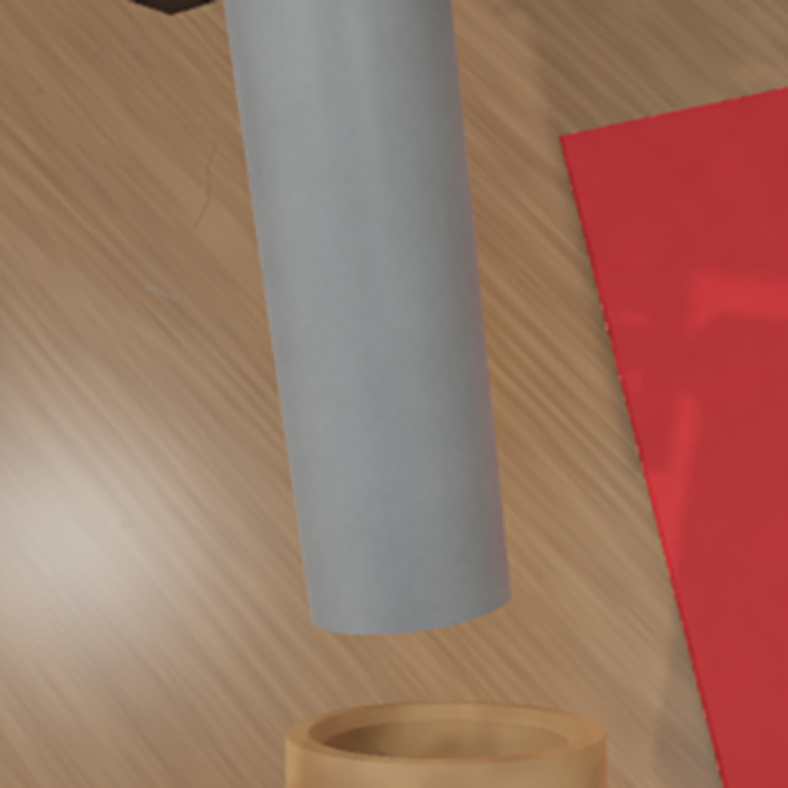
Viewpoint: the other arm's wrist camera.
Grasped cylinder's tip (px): (411, 604)
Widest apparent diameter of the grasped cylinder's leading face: 202 px
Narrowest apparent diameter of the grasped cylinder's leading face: 50 px
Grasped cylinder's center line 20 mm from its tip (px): (382, 365)
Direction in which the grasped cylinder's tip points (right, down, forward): [0.10, 0.98, 0.19]
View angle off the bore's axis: 79°
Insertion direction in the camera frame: [0.00, 1.00, 0.00]
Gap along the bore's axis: 8.8 mm
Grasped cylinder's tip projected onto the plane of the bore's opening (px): (411, 707)
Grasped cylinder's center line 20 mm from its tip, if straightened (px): (411, 367)
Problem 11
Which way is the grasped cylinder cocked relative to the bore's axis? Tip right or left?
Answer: Right
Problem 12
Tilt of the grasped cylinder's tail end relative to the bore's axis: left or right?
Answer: Left
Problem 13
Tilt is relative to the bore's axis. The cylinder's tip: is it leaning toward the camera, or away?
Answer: away
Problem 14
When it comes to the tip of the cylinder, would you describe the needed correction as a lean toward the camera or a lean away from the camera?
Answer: Toward
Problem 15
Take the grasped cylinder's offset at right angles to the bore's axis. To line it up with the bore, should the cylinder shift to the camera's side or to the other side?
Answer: the camera's side
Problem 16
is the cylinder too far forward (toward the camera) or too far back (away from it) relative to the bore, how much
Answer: too far back, 8.8 mm
